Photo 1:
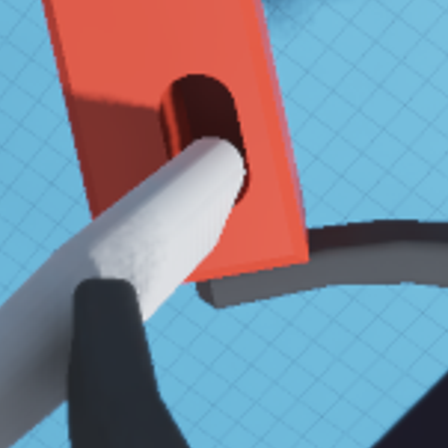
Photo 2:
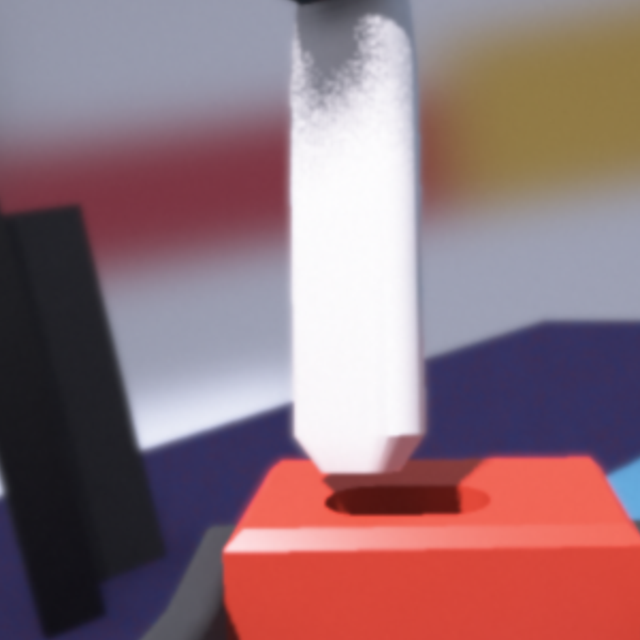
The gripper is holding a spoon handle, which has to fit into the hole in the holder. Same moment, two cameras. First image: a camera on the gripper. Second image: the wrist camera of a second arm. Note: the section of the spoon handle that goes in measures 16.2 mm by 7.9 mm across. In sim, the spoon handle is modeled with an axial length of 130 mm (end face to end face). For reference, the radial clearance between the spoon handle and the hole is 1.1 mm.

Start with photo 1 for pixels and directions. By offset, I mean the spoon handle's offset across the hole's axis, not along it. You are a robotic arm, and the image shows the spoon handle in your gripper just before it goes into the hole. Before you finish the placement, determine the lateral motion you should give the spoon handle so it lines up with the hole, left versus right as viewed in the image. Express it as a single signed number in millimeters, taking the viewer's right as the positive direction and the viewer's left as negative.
-1.0 mm
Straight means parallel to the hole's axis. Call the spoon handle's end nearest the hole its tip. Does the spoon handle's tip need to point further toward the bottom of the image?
Yes
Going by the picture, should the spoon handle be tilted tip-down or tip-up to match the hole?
tip-down
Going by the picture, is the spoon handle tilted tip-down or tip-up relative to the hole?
tip-up
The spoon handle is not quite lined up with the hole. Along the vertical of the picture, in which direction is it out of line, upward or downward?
Downward
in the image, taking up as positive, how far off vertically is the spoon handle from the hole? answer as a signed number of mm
-5.2 mm
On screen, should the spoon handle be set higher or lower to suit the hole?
higher
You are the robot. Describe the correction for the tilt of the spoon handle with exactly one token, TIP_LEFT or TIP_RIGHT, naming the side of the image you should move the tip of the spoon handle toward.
TIP_LEFT
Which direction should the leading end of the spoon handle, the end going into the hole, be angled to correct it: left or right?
left
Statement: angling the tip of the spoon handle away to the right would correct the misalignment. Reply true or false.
false
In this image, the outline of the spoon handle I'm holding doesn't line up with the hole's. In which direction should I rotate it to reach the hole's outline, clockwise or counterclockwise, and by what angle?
Counterclockwise, 35°.
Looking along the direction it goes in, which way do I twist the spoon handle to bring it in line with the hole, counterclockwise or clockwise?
Twist it 35° counterclockwise.
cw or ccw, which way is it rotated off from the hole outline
cw
